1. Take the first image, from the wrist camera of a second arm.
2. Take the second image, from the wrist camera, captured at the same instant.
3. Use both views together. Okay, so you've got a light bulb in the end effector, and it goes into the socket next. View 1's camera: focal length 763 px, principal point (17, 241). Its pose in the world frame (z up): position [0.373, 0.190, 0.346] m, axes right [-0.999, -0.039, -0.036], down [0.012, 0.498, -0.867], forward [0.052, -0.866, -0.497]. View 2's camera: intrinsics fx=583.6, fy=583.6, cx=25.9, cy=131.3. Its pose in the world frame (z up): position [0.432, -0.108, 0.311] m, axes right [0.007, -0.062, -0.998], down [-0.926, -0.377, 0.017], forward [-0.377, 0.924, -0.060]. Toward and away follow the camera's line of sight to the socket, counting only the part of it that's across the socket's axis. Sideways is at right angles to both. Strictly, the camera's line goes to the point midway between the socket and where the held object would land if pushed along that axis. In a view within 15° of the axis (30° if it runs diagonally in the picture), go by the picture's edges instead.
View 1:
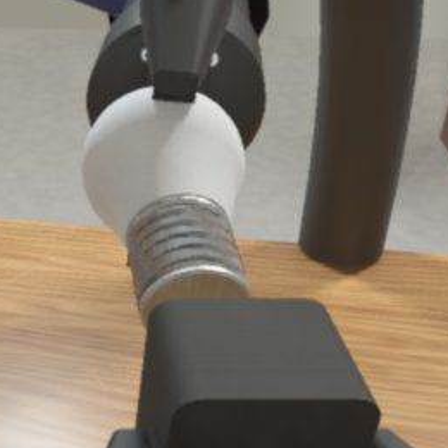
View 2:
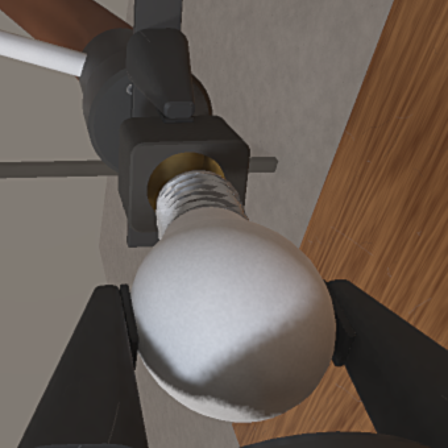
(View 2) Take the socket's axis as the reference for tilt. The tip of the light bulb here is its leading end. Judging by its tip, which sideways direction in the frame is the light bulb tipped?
Right
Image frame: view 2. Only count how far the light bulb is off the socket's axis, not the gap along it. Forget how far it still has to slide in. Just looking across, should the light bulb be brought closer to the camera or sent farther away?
farther away
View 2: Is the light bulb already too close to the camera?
Yes
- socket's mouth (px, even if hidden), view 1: (224, 370)
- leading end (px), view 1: (195, 311)
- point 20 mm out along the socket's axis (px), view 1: (204, 309)
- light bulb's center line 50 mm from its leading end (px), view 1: (163, 176)
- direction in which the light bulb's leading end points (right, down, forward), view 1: [0.00, 0.67, -0.75]
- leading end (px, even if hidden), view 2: (196, 205)
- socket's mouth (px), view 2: (185, 188)
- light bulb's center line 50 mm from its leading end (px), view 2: (223, 303)
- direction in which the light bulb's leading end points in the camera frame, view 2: [0.14, -0.34, 0.93]
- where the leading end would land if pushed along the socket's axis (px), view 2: (183, 181)
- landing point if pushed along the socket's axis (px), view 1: (213, 366)
